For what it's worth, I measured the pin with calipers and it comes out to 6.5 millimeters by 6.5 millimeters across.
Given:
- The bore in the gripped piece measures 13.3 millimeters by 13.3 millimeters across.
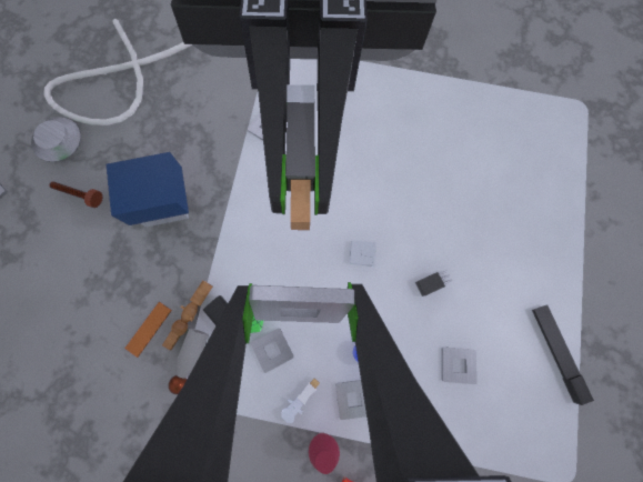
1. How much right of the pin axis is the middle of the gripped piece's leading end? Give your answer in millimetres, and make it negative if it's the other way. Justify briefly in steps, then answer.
Leading end at (300, 299), pin at (300, 226)
Gap along the axis ≈ 21.2 mm
Pushed straight on, it lands at (300, 243)
Its miss has a component of 0.4 px right
Scale that way ≈ 2.84 px/mm
Offset = 0.4 / 2.84 = 0.1 mm
So: 0.1
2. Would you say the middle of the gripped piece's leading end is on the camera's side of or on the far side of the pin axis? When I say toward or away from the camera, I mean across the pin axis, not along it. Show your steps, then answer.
Leading end at (300, 299), pin at (300, 226)
Gap along the axis ≈ 21.2 mm
Pushed straight on, it lands at (300, 243)
Its miss has a component of 17.1 px away from the camera
Scale that way ≈ 1.1 px/mm
Offset = 17.1 / 1.1 = 15.5 mm
So: Far side
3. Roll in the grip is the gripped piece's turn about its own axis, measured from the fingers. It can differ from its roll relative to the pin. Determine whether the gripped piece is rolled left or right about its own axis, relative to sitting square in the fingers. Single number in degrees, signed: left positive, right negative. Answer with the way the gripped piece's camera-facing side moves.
-3
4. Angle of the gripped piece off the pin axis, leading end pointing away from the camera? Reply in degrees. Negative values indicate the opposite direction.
2
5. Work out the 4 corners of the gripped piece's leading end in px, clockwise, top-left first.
(249, 284), (355, 288), (339, 311), (256, 308)
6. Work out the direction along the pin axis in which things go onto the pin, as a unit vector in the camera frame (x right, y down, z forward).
[0.00, -0.93, 0.36]
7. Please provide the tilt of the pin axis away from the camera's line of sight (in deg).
66 degrees
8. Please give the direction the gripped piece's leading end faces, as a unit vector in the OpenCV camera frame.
[0.02, -0.92, 0.39]
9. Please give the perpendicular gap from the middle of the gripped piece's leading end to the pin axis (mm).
15.5 mm
